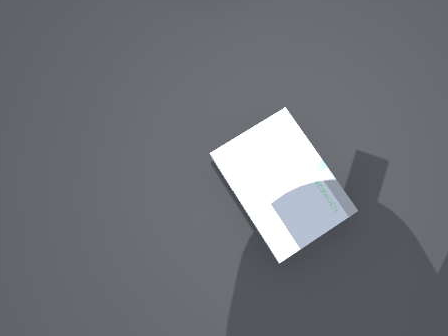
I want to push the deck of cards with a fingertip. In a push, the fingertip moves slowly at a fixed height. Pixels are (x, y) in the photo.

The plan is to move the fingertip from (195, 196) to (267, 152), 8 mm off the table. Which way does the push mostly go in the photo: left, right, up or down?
right

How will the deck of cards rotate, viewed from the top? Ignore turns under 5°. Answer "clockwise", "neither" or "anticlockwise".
clockwise
